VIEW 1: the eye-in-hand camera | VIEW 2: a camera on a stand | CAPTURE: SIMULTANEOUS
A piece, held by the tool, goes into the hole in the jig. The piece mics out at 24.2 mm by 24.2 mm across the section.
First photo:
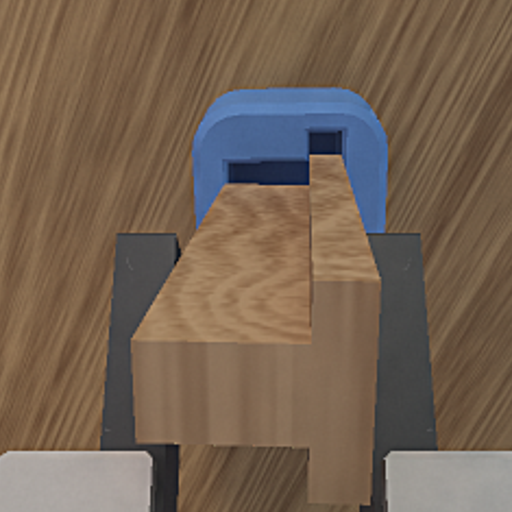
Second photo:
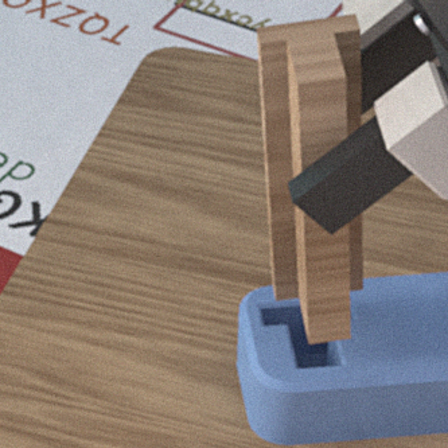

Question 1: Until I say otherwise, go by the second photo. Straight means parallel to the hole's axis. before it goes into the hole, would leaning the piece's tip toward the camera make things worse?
no

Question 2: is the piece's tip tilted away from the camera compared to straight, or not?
yes

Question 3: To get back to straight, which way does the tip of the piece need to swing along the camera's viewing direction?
Toward the camera

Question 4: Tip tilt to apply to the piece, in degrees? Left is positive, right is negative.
+4.9°

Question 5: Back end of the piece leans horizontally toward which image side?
Left

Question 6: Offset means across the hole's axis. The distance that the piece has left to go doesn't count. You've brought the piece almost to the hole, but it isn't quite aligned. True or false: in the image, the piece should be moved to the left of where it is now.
True

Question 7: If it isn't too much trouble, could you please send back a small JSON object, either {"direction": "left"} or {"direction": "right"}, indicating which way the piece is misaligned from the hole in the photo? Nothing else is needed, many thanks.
{"direction": "right"}

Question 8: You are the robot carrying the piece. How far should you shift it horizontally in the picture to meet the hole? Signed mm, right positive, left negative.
-2 mm
